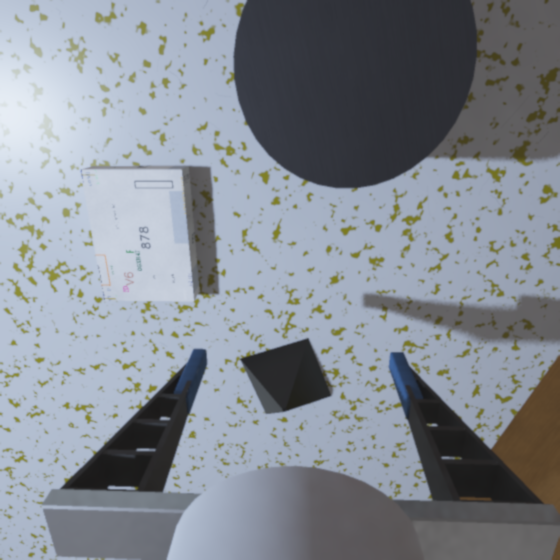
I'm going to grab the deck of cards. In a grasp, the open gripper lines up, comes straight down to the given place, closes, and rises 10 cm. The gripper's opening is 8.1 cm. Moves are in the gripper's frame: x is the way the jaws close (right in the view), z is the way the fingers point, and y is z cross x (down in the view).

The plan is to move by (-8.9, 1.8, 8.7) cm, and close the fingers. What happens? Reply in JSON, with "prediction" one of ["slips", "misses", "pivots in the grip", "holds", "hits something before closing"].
{"prediction": "misses"}

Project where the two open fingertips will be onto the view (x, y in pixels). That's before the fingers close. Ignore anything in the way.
(102, 306) and (223, 308)

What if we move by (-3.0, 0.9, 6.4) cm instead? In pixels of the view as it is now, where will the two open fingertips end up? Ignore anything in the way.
(180, 311) and (316, 312)

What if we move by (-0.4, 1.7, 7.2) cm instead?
(226, 316) and (357, 318)

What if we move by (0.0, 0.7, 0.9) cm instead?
(212, 359) and (383, 362)
